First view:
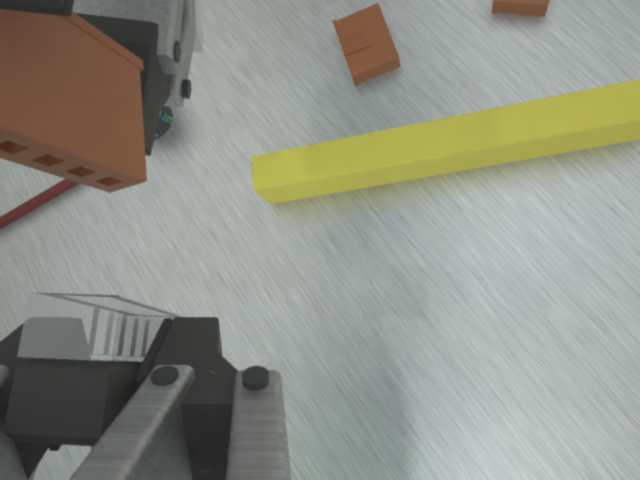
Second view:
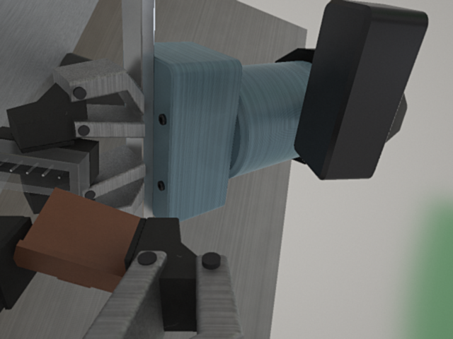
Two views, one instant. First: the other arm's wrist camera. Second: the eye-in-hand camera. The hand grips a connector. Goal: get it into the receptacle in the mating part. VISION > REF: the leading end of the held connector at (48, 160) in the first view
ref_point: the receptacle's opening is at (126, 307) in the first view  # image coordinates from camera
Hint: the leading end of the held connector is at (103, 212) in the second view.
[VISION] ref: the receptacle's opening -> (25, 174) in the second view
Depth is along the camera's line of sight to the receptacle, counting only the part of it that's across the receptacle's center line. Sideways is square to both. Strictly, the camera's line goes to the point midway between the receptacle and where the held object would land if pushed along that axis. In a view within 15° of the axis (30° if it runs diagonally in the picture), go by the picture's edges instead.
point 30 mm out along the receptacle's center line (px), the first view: (144, 172)
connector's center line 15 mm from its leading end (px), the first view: (46, 70)
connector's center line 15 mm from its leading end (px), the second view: (88, 247)
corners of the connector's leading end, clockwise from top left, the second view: (55, 186), (153, 221), (145, 236), (50, 203)
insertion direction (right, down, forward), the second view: [0.02, -0.46, 0.89]
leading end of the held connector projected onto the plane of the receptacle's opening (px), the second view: (118, 186)
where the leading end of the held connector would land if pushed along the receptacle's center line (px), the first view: (25, 278)
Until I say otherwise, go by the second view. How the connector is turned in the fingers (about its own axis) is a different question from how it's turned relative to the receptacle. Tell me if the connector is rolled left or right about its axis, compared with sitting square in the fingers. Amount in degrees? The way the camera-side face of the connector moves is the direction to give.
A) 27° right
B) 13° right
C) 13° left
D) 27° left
A
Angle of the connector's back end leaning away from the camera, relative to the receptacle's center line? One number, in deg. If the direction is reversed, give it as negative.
+7
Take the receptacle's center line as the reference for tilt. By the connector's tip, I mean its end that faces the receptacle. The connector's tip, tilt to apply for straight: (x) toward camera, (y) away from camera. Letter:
y
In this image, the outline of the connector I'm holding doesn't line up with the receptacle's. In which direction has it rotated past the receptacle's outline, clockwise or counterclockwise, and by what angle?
Clockwise, 19°.
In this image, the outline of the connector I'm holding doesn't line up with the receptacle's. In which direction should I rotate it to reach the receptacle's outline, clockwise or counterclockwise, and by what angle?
Counterclockwise, 19°.
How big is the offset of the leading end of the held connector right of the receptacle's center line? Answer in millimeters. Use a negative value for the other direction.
+28.5
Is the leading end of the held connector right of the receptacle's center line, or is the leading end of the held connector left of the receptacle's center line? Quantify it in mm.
28.5 mm right
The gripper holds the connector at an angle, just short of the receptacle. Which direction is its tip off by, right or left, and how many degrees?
Left, 8 degrees
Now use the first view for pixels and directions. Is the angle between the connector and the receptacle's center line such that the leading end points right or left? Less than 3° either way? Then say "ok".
right
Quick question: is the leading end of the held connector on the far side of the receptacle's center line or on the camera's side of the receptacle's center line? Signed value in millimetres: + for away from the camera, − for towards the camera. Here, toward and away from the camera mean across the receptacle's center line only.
-31.1
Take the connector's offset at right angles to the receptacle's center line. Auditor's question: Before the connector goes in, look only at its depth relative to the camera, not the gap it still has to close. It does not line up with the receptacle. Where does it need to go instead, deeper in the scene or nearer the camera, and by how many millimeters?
Deeper in the scene, 31.1 mm
